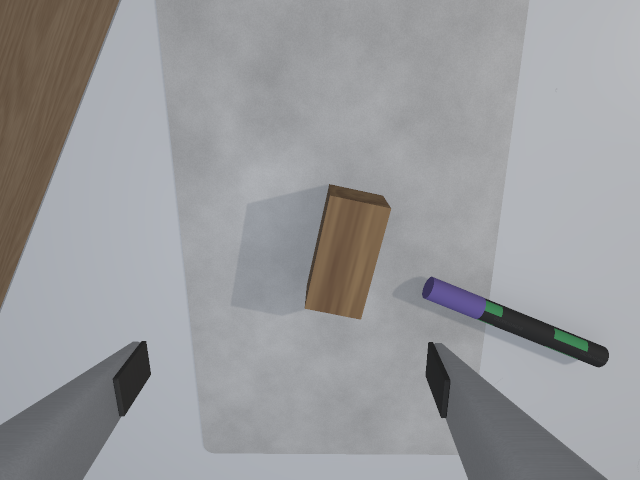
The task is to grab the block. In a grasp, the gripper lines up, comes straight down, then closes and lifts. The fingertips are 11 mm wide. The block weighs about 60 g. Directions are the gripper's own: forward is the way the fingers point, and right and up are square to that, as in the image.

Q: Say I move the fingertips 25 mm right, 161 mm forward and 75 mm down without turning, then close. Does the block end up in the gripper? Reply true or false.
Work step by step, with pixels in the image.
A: Open fingertips: [290, 318] and [400, 318]
Their height above the table: 14 mm
Way in: clear.
Between the pads: nothing. They close 6 mm to the side of it.
Answer: false

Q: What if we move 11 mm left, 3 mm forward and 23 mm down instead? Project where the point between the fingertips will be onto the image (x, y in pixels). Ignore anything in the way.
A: [254, 416]

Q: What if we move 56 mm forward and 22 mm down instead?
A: [299, 327]

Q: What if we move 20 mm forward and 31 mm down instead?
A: [294, 403]

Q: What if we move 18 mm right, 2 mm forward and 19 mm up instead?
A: [352, 291]

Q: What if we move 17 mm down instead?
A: [288, 408]

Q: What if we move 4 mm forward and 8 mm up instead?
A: [288, 326]

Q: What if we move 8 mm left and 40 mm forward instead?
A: [274, 295]
